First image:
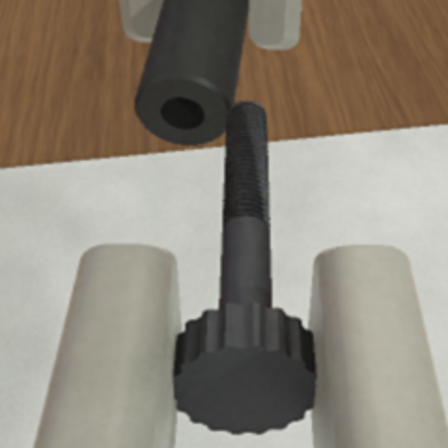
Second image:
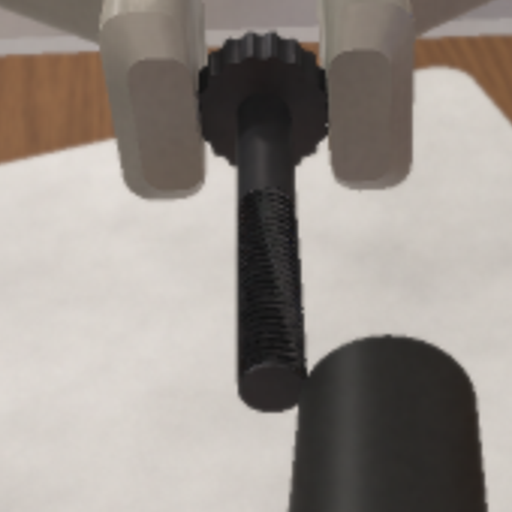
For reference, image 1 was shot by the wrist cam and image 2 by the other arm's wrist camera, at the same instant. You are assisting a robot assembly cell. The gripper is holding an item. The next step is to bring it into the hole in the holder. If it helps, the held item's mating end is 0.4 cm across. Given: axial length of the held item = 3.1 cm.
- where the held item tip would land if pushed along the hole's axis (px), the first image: [247, 112]
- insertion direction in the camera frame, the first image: [0.09, -0.71, 0.70]
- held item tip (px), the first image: [246, 116]
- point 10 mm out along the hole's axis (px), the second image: [387, 307]
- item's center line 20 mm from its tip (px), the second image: [265, 178]
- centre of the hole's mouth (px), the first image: [182, 113]
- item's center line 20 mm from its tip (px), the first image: [245, 268]
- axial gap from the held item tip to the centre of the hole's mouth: 0.5 mm

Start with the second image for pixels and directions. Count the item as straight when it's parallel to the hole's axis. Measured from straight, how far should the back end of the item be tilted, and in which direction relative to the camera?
8°, away from the camera
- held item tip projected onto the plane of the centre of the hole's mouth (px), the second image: [271, 395]

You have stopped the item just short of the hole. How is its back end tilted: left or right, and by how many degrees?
Left, 6°

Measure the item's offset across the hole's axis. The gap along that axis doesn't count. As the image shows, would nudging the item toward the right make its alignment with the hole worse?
No

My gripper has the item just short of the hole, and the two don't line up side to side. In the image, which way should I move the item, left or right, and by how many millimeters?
Right, 6.4 mm
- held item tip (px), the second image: [272, 390]
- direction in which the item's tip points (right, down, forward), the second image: [0.08, 0.72, -0.69]
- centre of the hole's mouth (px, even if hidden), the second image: [387, 405]
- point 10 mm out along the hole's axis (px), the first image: [165, 191]
